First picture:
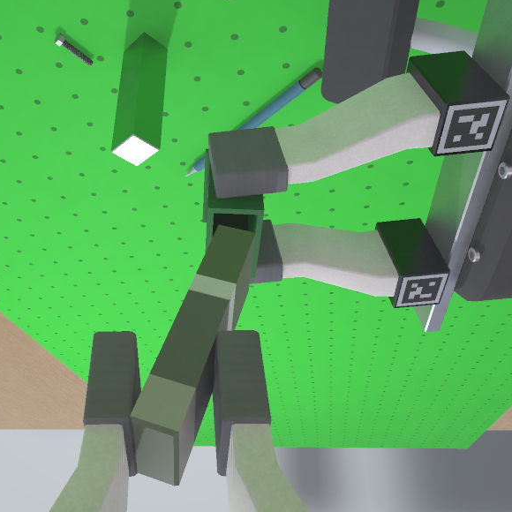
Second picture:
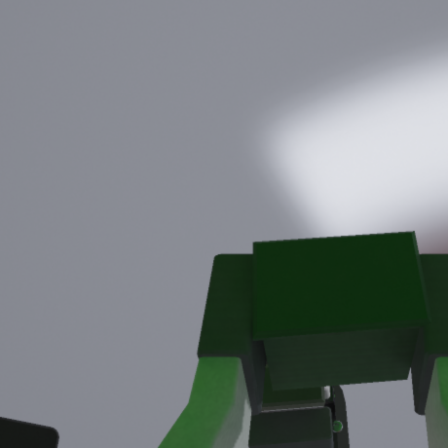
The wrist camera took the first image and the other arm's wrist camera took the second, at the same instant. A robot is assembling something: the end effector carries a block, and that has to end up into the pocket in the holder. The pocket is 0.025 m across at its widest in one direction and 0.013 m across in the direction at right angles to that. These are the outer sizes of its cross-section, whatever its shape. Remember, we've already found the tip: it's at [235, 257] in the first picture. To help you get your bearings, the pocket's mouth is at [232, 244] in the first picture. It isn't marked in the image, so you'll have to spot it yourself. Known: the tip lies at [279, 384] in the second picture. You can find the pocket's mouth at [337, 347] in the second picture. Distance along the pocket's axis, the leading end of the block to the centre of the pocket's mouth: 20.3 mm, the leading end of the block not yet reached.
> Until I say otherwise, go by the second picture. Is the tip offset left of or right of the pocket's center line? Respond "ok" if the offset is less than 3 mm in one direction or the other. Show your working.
Tip at [279, 384], pocket at [337, 347]
Gap along the axis ≈ 20.3 mm
Pushed straight in, it lands at [273, 350]
Its miss has a component of 63.5 px left
Scale that way ≈ 4.56 px/mm
Offset = 63.5 / 4.56 = 13.9 mm
So: left
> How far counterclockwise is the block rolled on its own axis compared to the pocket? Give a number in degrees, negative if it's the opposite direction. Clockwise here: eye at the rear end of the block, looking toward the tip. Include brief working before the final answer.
Across its tip, its midline runs from [237, 387] to [320, 380]
Matched to the pocket, that would run from [237, 387] to [320, 380]
So it's rolled about 0°
So: 0
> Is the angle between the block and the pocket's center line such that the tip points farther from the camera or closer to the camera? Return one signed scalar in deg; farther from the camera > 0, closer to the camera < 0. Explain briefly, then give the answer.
Tip at [279, 384]
50 mm back along its center line: [287, 396]
If it were straight, that would be at [289, 443]
The difference has a component of 45.4 px farther from the camera
At about 3.32 px/mm, that's 45.4 / 3.32 = 13.7 mm
Its rear end leans asin(13.7 / 50) = 16° that way, so its tip points closer to the camera
So: -16
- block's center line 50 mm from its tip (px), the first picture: [172, 411]
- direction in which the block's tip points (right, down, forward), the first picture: [0.35, -0.64, 0.69]
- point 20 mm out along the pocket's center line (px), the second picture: [336, 380]
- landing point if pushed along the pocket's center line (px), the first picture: [234, 210]
